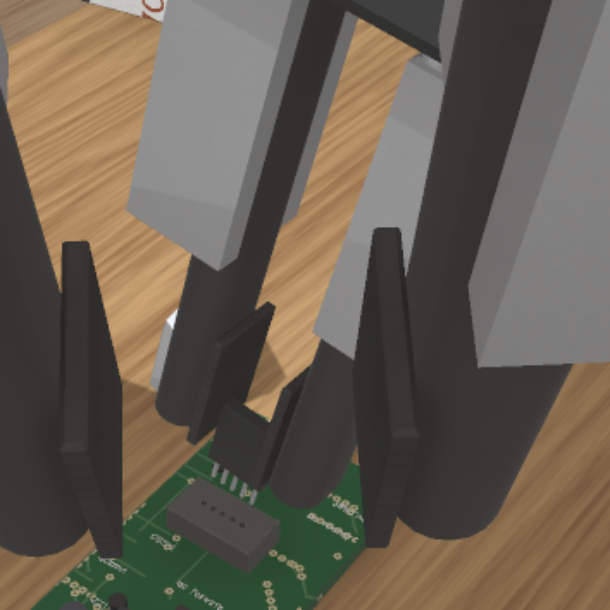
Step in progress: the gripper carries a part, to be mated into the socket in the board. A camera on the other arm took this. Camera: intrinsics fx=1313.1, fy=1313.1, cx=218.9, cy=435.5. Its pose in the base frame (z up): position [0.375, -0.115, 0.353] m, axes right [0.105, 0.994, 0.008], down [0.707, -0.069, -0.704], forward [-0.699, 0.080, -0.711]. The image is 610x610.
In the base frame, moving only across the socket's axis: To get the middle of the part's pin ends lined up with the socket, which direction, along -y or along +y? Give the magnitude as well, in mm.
-y, 2 mm
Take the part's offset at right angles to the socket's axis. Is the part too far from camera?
Yes
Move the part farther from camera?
No
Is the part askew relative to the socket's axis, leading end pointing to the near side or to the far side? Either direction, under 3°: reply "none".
none
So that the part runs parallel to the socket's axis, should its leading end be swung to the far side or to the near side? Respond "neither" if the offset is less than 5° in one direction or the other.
neither
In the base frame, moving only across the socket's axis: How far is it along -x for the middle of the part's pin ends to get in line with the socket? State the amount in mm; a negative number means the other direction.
-1
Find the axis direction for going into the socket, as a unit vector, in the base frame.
[0.00, 0.00, -1.00]
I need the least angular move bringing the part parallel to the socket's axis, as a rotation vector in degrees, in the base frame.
[11, -3, 0]
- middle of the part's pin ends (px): x=232, y=489
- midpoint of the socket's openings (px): x=222, y=513
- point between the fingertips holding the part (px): x=246, y=443
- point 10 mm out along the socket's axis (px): x=223, y=481
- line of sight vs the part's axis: 43°
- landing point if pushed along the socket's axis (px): x=231, y=510
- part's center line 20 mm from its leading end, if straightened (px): x=233, y=421
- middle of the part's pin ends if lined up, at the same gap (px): x=223, y=492
